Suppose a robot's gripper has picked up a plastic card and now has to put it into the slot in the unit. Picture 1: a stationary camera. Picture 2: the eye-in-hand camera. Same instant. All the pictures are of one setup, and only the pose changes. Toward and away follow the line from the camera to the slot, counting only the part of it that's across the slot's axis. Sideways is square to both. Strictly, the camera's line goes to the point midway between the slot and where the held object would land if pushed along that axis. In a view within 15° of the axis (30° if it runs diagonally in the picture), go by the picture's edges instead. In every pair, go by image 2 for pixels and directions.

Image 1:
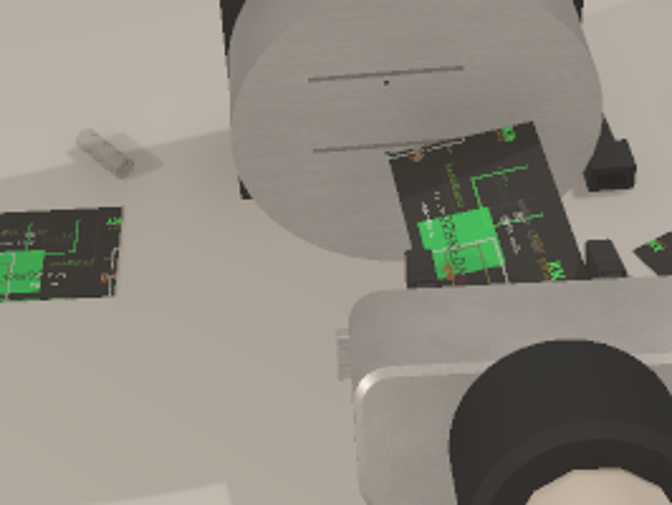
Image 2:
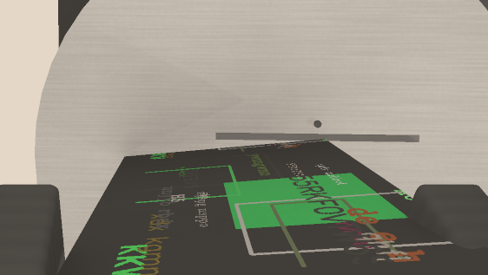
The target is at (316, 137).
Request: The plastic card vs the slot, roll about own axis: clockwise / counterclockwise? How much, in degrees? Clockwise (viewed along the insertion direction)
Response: counterclockwise, 7°
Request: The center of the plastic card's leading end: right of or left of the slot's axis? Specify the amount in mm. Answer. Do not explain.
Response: left, 26 mm
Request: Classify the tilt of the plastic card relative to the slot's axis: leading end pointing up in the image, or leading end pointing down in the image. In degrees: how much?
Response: down, 8°
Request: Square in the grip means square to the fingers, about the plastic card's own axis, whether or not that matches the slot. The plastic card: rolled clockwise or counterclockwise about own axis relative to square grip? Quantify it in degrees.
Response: counterclockwise, 7°
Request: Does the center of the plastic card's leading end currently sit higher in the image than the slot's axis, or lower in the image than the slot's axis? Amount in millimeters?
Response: lower, 3 mm
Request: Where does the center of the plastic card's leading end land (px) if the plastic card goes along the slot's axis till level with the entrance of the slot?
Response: (221, 146)

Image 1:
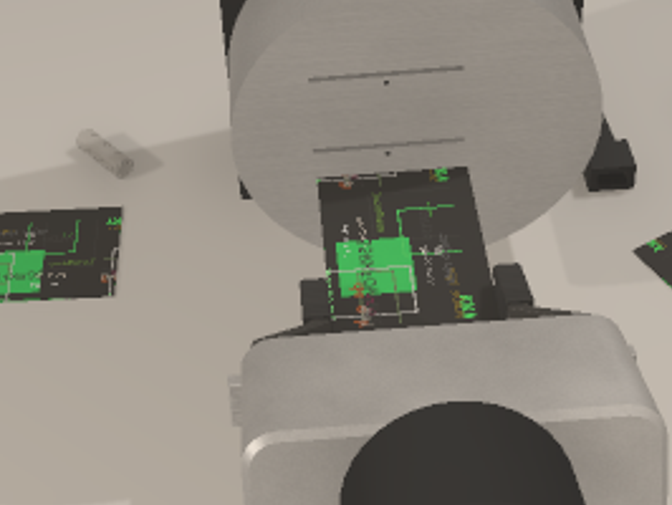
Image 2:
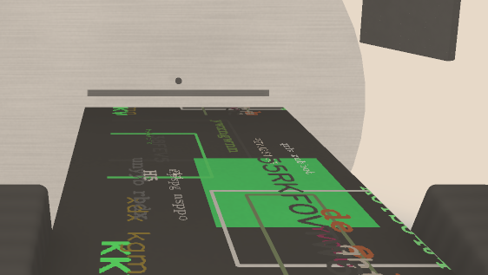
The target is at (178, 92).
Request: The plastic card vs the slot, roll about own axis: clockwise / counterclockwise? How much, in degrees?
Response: 0°
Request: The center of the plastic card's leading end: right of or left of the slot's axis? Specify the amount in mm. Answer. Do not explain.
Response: 0 mm
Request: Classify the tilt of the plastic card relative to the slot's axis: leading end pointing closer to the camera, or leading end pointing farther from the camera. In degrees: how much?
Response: 0°
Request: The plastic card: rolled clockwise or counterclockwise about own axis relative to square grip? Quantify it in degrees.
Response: 0°
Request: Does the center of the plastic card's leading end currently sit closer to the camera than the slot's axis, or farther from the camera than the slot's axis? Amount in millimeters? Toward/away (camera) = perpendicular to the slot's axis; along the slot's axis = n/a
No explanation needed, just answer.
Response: 0 mm
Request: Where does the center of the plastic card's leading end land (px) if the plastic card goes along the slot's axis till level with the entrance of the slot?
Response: (178, 92)

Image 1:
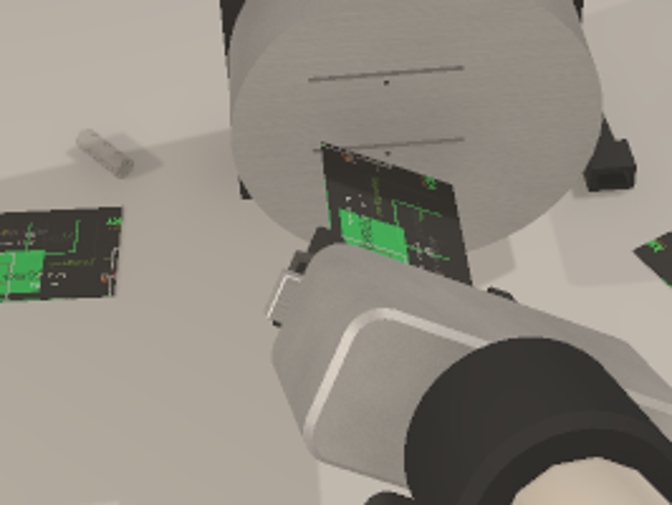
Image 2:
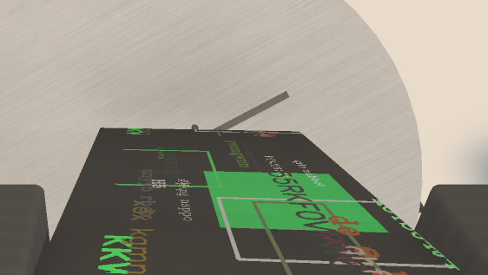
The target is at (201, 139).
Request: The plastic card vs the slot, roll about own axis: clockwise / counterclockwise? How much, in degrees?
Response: clockwise, 29°
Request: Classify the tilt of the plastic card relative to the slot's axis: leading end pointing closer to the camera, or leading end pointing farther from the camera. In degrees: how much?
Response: 0°
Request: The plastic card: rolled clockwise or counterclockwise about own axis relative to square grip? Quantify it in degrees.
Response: 0°
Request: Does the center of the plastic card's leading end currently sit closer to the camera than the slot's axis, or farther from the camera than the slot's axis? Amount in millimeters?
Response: closer, 4 mm
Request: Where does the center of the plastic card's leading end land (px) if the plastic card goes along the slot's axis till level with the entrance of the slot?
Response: (196, 125)

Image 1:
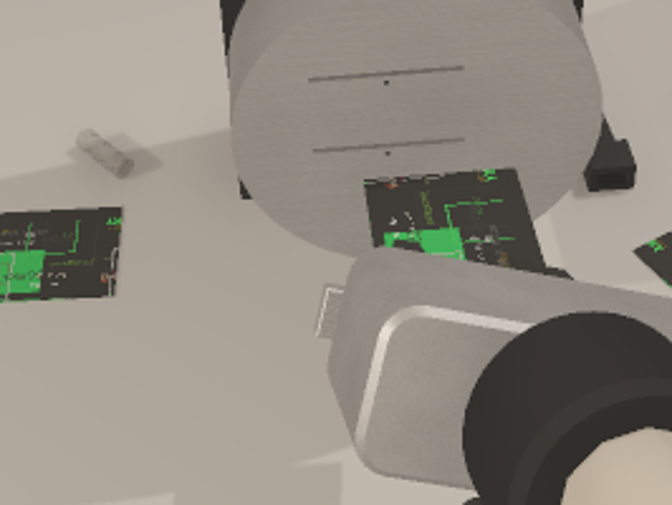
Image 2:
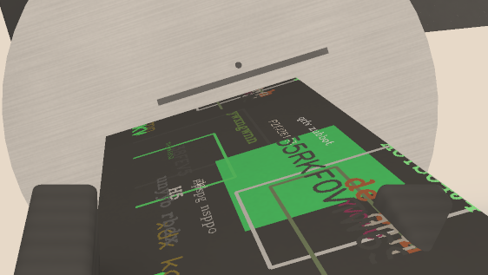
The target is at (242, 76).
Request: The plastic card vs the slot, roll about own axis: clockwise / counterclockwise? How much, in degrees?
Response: 0°
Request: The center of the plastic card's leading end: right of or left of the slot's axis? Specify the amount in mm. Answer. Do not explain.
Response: left, 15 mm
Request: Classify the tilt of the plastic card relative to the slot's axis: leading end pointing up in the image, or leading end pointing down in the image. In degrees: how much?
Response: up, 9°
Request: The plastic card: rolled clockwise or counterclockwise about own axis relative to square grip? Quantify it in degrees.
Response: counterclockwise, 18°
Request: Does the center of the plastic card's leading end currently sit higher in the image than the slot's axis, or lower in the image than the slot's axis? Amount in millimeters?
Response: lower, 7 mm
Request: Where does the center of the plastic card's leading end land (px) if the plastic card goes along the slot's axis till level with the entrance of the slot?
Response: (193, 97)

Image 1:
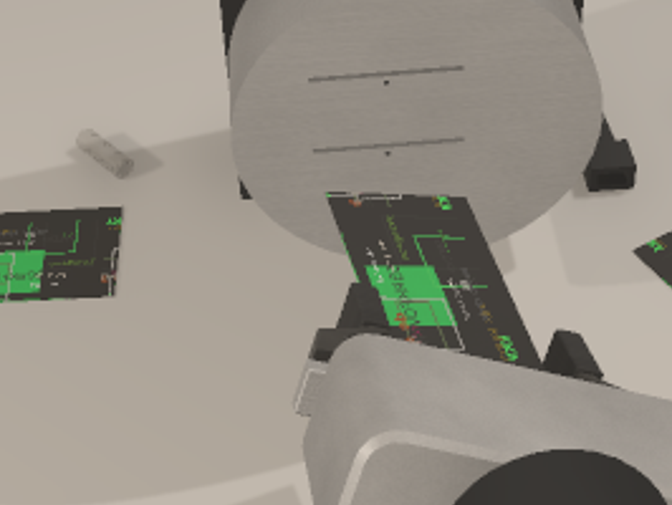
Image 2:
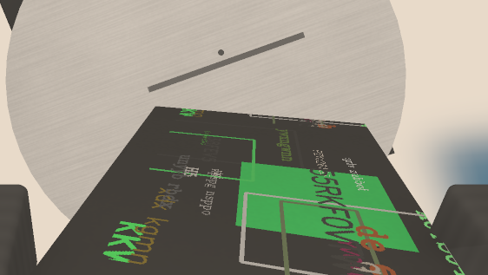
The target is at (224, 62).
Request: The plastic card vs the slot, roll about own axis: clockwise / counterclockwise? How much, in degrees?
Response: clockwise, 21°
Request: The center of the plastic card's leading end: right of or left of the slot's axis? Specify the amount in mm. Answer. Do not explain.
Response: right, 3 mm
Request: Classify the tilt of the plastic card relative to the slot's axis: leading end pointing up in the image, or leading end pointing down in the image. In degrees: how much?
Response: down, 1°
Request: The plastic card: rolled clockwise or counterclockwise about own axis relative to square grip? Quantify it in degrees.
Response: 0°
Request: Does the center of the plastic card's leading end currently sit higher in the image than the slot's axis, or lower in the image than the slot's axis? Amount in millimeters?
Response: lower, 7 mm
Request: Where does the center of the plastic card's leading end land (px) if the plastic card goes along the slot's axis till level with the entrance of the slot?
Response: (233, 82)

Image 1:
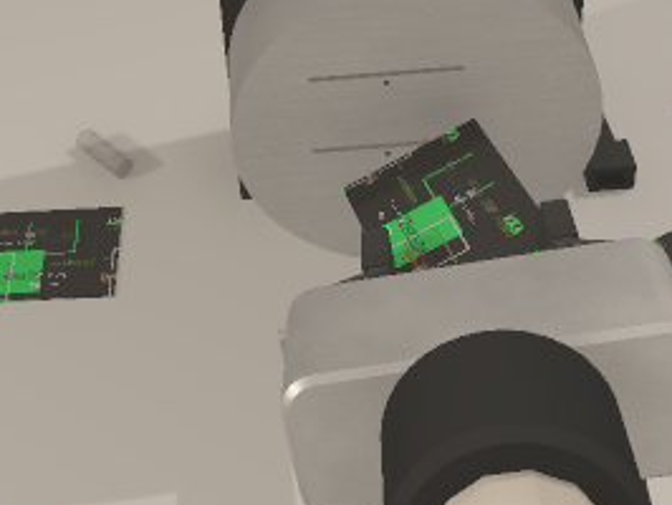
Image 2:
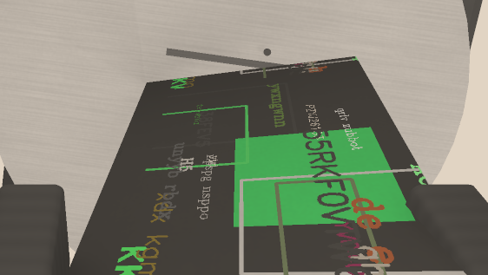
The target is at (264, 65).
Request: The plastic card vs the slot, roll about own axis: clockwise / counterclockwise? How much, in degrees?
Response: counterclockwise, 20°
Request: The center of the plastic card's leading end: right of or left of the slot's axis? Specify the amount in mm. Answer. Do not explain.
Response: left, 7 mm
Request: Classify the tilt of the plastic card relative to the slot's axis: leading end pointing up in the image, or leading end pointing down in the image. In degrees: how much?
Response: up, 11°
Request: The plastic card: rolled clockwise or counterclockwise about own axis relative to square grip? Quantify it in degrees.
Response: counterclockwise, 14°
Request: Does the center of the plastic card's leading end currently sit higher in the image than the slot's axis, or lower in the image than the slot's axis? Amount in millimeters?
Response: 0 mm
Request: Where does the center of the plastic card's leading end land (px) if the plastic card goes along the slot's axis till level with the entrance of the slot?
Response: (239, 65)
